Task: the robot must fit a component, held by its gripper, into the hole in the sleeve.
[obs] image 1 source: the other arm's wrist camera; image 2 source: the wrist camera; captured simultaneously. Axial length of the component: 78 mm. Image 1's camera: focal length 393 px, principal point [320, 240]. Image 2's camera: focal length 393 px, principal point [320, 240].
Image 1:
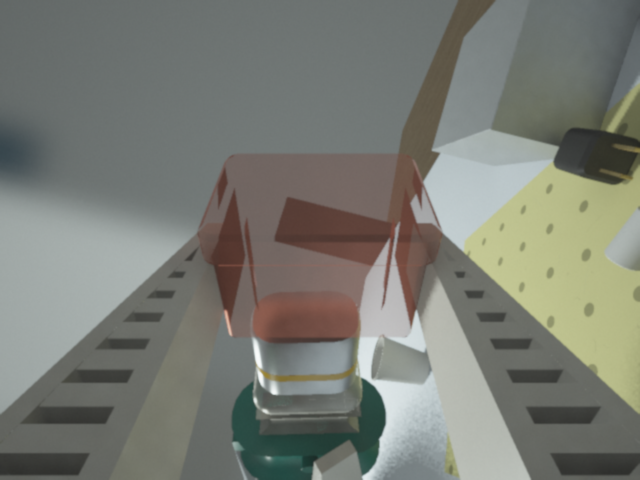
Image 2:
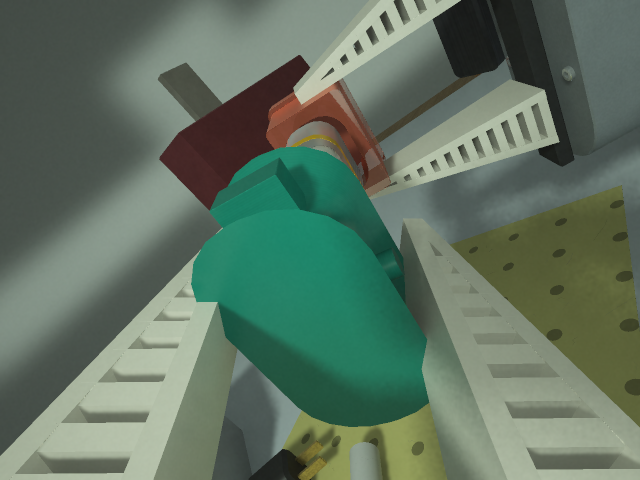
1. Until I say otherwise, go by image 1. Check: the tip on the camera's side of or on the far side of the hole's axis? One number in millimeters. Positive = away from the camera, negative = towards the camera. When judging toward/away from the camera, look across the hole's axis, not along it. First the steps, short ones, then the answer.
Image 1: tip at [305, 315], hole at [319, 289]
Image 2: tip at [325, 163], hole at [330, 160]
Let g be the gap along the axis, d the offset away from image 1's camera, and s the offset to the right in image 1
s ≈ -3.9 mm
In image 1 it looks 7.0 mm out along the axis: 0.69 g - 0.72 d - 0.02 s = 7.0
In image 2 it looks -2.0 mm across the axis (right is positive): -0.91 d + 0.41 s = -2.0
Solving: g = 10.5 mm, d = 0.4 mm
Answer: 0.4

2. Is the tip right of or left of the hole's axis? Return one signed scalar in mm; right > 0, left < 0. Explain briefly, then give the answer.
Tip at [305, 315], hole at [319, 289]
Gap along the axis ≈ 10.5 mm
Pushed straight in, it lands at [304, 288]
Its miss has a component of 15.2 px left
Scale that way ≈ 3.89 px/mm
Offset = 15.2 / 3.89 = 3.9 mm
Answer: -3.9

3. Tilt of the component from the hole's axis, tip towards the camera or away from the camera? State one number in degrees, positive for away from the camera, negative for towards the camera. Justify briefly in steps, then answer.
Tip at [305, 315]
50 mm back along its center line: [308, 405]
If it were straight, that would be at [308, 408]
The difference has a component of 2.6 px away from the camera
At about 2.7 px/mm, that's 2.6 / 2.7 = 1.0 mm
Its tail end leans asin(1.0 / 50) = 1° that way, so its tip points towards the camera
Answer: -1

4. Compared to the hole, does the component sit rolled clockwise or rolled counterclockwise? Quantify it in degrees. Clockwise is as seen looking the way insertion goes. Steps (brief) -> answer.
Across its tip, its midline runs from [253, 316] to [358, 314]
Matched to the hole, that would run from [253, 315] to [358, 315]
So it's rolled about 2° clockwise
Answer: Clockwise, 2°

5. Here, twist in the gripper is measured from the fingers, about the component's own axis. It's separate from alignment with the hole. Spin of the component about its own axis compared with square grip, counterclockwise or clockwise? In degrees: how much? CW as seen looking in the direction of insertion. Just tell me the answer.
Counterclockwise, 29°

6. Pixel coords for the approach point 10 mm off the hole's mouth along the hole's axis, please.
[319, 315]

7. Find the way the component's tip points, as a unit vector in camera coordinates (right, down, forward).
[0.00, -0.76, -0.64]

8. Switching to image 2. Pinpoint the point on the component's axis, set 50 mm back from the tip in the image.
[326, 248]

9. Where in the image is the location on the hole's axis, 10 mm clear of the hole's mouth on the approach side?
[331, 171]

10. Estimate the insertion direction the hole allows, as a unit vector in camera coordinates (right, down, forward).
[-0.01, -0.55, 0.84]

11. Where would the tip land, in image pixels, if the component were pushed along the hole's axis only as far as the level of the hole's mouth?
[324, 152]
